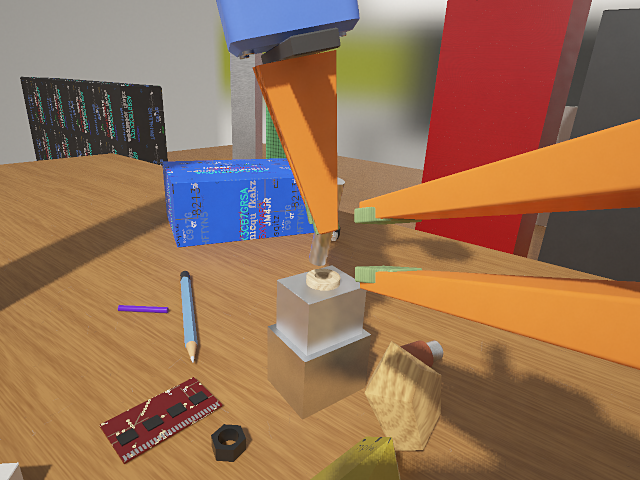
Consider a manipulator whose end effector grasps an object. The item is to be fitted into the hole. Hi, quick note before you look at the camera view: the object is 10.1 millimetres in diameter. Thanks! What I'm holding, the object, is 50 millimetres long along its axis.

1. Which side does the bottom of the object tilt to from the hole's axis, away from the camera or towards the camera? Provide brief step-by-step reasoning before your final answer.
If it were straight, the object would be seen about 66° from end-on
It's seen about 58° from end-on
Its top leans 66 - 58 = 8° towards the camera, so its bottom points away from the camera
So: Away
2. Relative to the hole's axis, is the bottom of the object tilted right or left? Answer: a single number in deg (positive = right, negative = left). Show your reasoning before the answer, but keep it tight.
Bottom at (317, 260)
10 mm back along its center line: (320, 245)
If it were straight, that would be at (318, 244)
The difference has a component of 2.6 px right
At about 1.79 px/mm, that's 2.6 / 1.79 = 1.5 mm
Its top leans asin(1.5 / 10) = 9° that way, so its bottom points left
So: -9
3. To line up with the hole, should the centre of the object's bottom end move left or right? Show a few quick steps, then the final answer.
Bottom at (317, 260), hole at (323, 275)
Gap along the axis ≈ 10.8 mm
Pushed straight in, it lands at (316, 277)
Its miss has a component of 6.9 px left
Scale that way ≈ 1.71 px/mm
Offset = 6.9 / 1.71 = 4.0 mm
So: Right
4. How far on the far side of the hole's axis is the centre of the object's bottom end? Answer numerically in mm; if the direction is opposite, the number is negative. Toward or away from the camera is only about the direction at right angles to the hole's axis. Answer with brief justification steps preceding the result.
Bottom at (317, 260), hole at (323, 275)
Gap along the axis ≈ 10.8 mm
Pushed straight in, it lands at (316, 277)
Its miss has a component of 2.6 px towards the camera
Scale that way ≈ 0.76 px/mm
Offset = 2.6 / 0.76 = 3.4 mm
So: -3.4
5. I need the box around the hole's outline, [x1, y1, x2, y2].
[314, 271, 332, 279]
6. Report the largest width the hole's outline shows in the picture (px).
18 px
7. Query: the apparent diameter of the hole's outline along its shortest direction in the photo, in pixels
8 px
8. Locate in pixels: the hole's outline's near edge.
(323, 279)
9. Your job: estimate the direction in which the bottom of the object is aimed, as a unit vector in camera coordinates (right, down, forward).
[-0.19, 0.85, 0.49]
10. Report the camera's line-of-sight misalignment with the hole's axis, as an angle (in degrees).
64 deg
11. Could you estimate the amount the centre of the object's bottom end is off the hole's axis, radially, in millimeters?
5.3 mm
